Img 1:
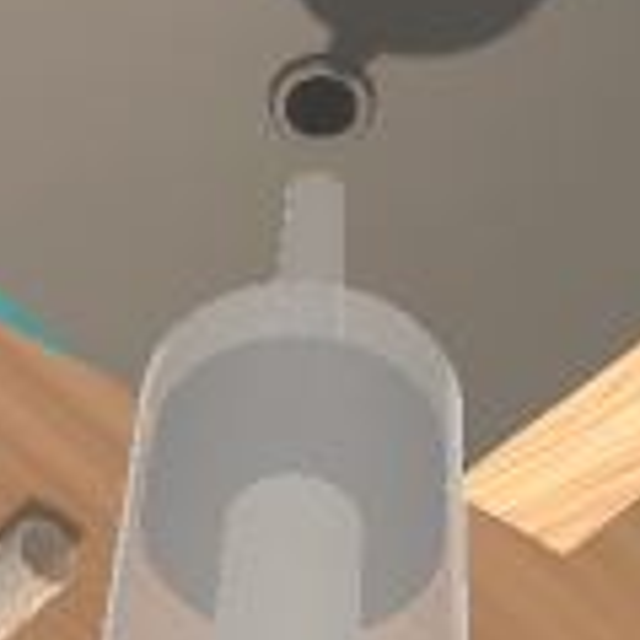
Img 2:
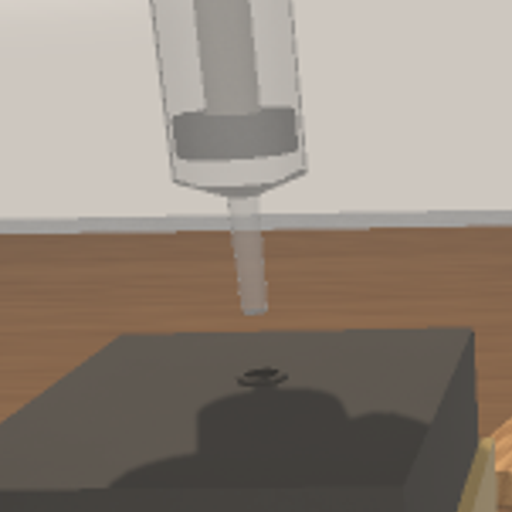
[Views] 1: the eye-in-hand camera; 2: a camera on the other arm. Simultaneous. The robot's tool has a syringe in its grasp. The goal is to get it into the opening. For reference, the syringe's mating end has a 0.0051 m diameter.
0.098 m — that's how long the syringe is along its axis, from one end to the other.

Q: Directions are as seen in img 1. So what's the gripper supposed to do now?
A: It's lined up and straight, so push it straight in.
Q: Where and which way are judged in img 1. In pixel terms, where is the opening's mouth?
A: (321, 107)
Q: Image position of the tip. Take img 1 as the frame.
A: (315, 193)
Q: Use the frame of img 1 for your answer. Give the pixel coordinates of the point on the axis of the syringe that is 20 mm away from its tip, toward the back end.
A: (302, 389)
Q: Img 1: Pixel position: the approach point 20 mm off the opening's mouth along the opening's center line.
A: (309, 281)
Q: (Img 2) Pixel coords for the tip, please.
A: (255, 311)
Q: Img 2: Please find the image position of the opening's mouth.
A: (261, 373)
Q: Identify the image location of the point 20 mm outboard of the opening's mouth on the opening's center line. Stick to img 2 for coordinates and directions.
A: (248, 253)
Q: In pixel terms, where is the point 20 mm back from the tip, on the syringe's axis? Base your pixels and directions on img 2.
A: (241, 188)
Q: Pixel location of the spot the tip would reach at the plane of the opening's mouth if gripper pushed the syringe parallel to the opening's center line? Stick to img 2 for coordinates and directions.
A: (261, 373)
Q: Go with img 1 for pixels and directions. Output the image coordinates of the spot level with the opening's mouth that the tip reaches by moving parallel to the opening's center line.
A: (321, 107)
